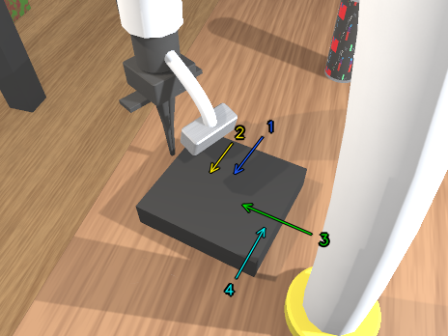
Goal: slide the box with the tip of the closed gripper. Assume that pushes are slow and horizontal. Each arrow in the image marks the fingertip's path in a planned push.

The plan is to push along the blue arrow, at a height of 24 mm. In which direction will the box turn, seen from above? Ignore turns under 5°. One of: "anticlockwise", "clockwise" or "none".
none

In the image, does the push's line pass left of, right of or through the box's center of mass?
Through it

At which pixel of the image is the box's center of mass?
(224, 195)

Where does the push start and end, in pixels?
From (262, 137) to (235, 173)
